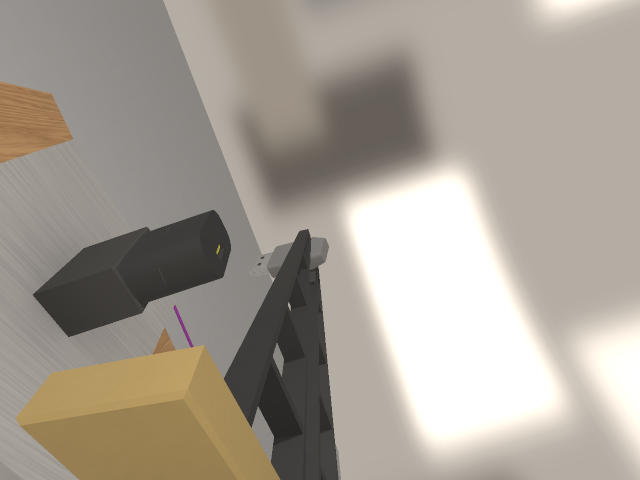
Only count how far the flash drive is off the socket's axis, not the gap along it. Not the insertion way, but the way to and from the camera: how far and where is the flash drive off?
4.3 mm too close to the camera
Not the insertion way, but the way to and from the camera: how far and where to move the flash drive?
4.3 mm farther from the camera
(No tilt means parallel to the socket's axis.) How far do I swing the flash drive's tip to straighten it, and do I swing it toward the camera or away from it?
17°, toward the camera
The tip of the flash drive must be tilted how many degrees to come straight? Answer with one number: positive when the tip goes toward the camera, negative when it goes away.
+17°
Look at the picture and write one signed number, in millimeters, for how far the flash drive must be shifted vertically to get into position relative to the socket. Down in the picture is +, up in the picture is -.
-12.8 mm
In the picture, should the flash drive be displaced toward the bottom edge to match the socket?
No
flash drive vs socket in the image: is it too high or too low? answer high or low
low
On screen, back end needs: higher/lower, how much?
Higher, 4°
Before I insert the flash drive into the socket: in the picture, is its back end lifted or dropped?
Dropped
